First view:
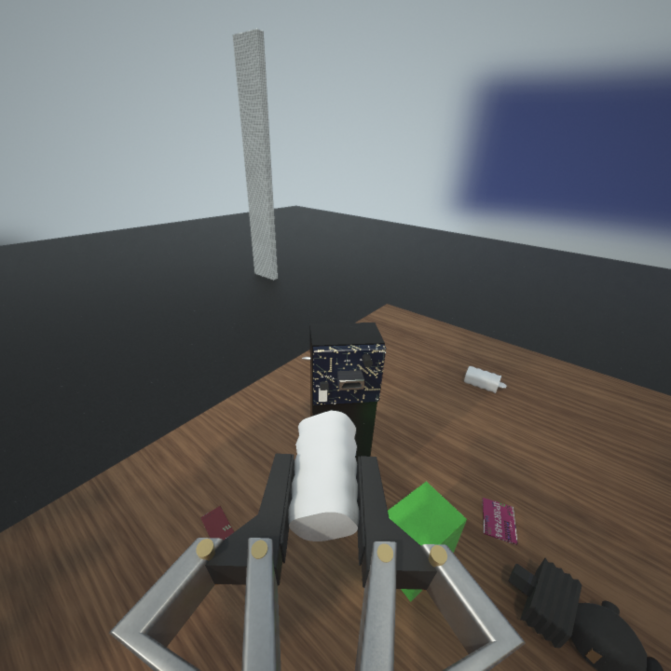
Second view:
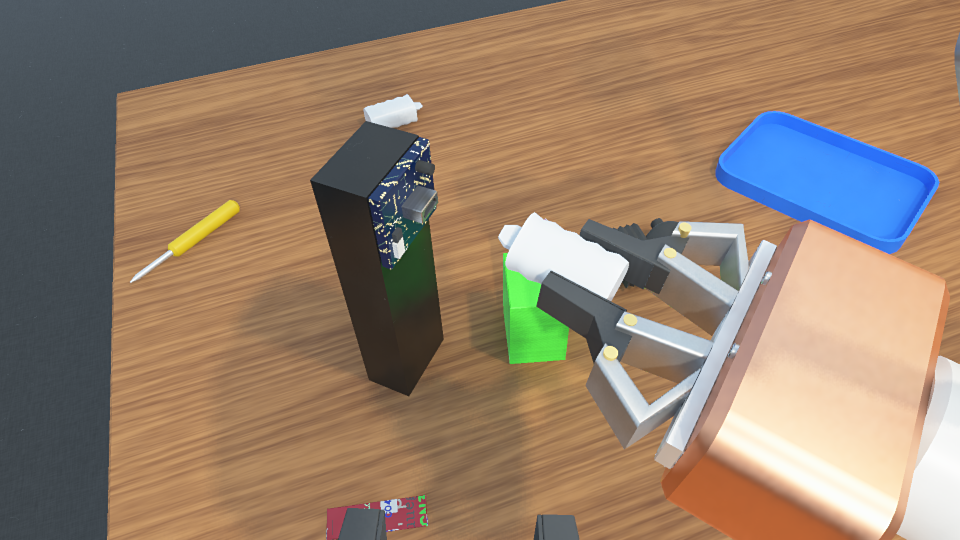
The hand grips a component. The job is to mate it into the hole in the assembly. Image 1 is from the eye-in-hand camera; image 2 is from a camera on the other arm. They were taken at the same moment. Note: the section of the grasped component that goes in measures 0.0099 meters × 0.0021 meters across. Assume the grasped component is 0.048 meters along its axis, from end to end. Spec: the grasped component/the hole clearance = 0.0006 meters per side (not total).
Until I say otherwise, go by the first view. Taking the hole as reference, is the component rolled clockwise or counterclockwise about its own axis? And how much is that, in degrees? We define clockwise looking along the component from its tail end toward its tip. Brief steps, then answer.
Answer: Across its tip, its midline runs from [321, 414] to [333, 410]
Matched to the hole, that would run from [321, 412] to [334, 412]
So it's rolled about 29° counterclockwise
Answer: counterclockwise, 29°

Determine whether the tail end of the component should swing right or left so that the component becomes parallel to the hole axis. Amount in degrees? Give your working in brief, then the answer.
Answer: Tip at [327, 412]
30 mm back along its center line: [325, 476]
If it were straight, that would be at [335, 470]
The difference has a component of 11.8 px left
At about 2.74 px/mm, that's 11.8 / 2.74 = 4.3 mm
Its tail end leans asin(4.3 / 30) = 8° that way, so its tip points right
Answer: right, 8°

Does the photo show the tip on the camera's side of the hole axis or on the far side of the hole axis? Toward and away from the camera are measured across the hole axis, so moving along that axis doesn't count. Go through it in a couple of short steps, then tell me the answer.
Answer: The first view: tip at [327, 412], hole at [351, 385]
The second view: tip at [501, 231], hole at [430, 207]
Let g be the gap along the axis, d the offset away from the first view's camera, and s the offset to the right in the first view
s ≈ -14.7 mm
In the first view it looks 8.9 mm out along the axis: 0.64 g + 0.77 d + 0.05 s = 8.9
In the second view it looks 28.6 mm out along the axis: 0.92 g + 0.34 d + 0.2 s = 28.6
Solving: g = 42.8 mm, d = -23.1 mm
Answer: camera's side

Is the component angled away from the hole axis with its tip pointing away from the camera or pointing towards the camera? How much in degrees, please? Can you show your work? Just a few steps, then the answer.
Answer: If it were straight, the component would be seen about 44° from end-on
It's seen about 50° from end-on
Its tail end leans 50 - 44 = 6° away from the camera, so its tip points towards the camera
Answer: towards, 6°
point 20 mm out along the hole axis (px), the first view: [357, 408]
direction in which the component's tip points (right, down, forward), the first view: [0.01, -0.59, 0.81]
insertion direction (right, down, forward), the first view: [-0.12, -0.50, 0.86]
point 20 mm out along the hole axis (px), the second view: [471, 220]
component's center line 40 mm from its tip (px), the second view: [595, 279]
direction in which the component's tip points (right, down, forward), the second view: [-0.84, -0.46, 0.28]
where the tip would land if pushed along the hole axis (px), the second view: [403, 200]
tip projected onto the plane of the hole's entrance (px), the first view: [320, 358]

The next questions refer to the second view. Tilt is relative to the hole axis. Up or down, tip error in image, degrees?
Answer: Up 10°

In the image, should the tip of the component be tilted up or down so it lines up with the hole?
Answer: down
